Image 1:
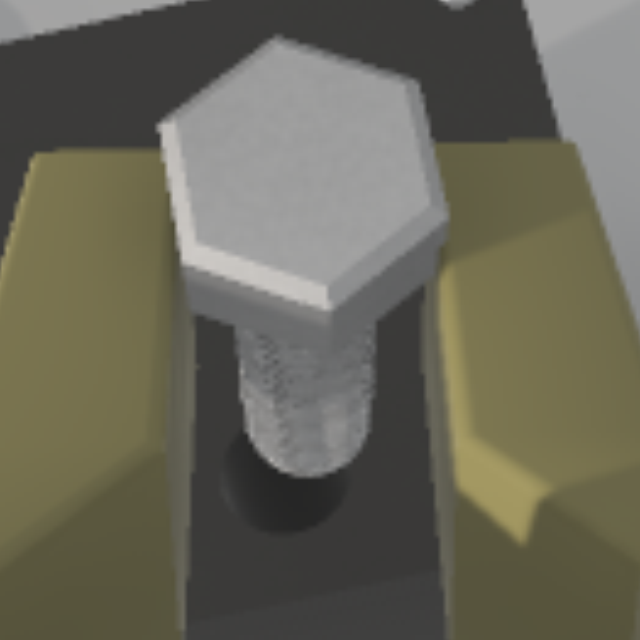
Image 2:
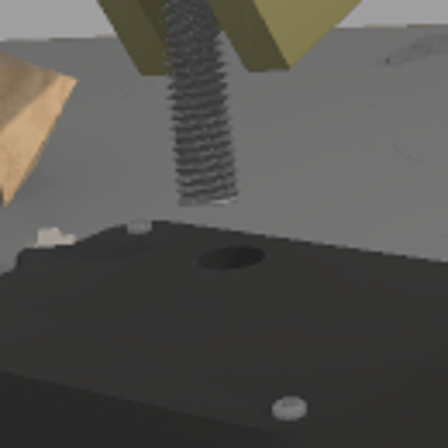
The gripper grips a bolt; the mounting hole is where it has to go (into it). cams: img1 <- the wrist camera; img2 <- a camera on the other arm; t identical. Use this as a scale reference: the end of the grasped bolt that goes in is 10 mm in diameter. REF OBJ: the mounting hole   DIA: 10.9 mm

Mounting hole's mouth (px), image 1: [286, 471]
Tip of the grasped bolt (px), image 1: [308, 418]
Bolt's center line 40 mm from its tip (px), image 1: [303, 195]
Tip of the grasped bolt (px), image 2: [209, 202]
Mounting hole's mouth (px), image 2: [230, 257]
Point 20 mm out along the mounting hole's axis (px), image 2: [218, 130]
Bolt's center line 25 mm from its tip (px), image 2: [192, 37]
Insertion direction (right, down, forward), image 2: [0.08, 0.96, 0.25]
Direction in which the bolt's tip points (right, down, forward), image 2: [0.10, 0.99, 0.09]
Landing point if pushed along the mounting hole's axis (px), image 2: [214, 255]
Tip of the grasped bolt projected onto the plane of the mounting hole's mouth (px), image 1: [322, 462]
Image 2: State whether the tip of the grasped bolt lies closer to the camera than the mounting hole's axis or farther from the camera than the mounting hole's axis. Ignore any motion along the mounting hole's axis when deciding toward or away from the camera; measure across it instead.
Farther
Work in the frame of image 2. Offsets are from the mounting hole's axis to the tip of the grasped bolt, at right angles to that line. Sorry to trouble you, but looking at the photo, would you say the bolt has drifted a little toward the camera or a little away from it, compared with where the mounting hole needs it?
away
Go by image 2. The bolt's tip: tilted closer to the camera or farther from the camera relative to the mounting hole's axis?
Closer
